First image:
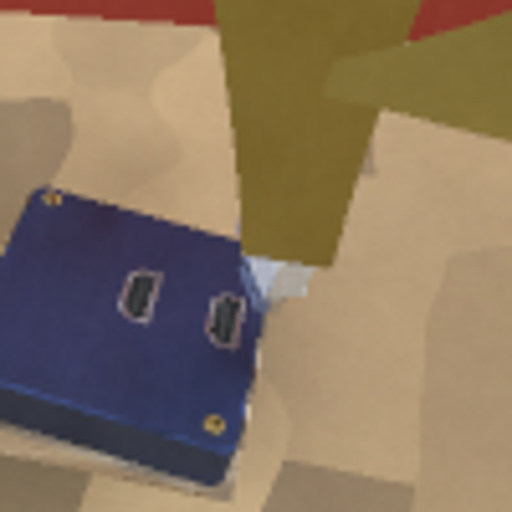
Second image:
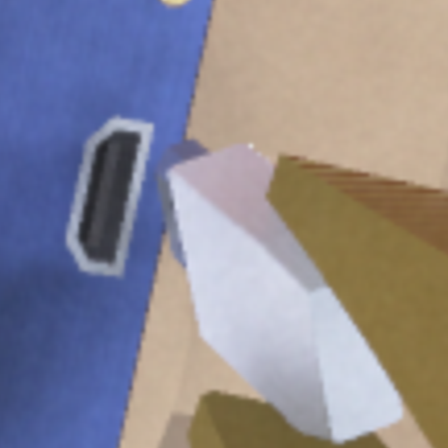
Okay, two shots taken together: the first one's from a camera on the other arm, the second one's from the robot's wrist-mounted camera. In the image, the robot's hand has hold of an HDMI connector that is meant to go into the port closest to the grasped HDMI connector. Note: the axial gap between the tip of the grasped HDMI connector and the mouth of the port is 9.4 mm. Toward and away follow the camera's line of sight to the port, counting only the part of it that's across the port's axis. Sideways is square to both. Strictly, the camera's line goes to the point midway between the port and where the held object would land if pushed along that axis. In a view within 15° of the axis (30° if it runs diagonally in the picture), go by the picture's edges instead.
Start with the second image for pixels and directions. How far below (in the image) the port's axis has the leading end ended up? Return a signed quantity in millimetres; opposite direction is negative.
-2.0

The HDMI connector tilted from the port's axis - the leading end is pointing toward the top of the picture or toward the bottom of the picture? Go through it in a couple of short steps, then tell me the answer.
Leading end at (182, 205)
30 mm back along its center line: (330, 334)
If it were straight, that would be at (346, 271)
The difference has a component of 64.9 px toward the bottom of the picture
At about 11.89 px/mm, that's 64.9 / 11.89 = 5.5 mm
Its back end leans asin(5.5 / 30) = 11° that way, so its leading end points toward the top of the picture
Answer: up

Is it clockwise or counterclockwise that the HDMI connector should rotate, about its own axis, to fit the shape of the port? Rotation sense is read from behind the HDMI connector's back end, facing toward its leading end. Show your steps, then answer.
Across its leading end, its midline runs from (162, 213) to (203, 198)
Matched to the port, that would run from (162, 202) to (202, 209)
So it's rolled about 29° counterclockwise
Answer: clockwise

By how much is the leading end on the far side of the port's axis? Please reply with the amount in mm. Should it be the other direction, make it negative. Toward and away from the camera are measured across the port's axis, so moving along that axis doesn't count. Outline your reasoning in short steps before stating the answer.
The second image: leading end at (182, 205), port at (106, 195)
The first image: leading end at (256, 288), port at (224, 319)
Let g be the gap along the axis, d the offset away from the second image's camera, and s the offset downward in the second image
s ≈ -2.0 mm
In the second image it looks 7.3 mm out along the axis: 0.44 g + 0.9 d + 0.01 s = 7.3
In the first image it looks 8.1 mm out along the axis: 0.76 g - 0.08 d - 0.65 s = 8.1
Solving: g = 9.3 mm, d = 3.6 mm
Answer: 3.6
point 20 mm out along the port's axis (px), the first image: (251, 248)
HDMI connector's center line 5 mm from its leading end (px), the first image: (262, 274)
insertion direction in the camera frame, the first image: [-0.10, 0.72, 0.69]
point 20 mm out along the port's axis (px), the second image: (194, 233)
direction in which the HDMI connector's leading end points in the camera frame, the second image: [-0.23, -0.30, 0.92]
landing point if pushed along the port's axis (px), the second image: (142, 189)
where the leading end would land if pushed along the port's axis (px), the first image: (243, 321)

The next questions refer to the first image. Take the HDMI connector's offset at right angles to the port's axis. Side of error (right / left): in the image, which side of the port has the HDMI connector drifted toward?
Right

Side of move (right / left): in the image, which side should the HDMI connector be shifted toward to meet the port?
Left
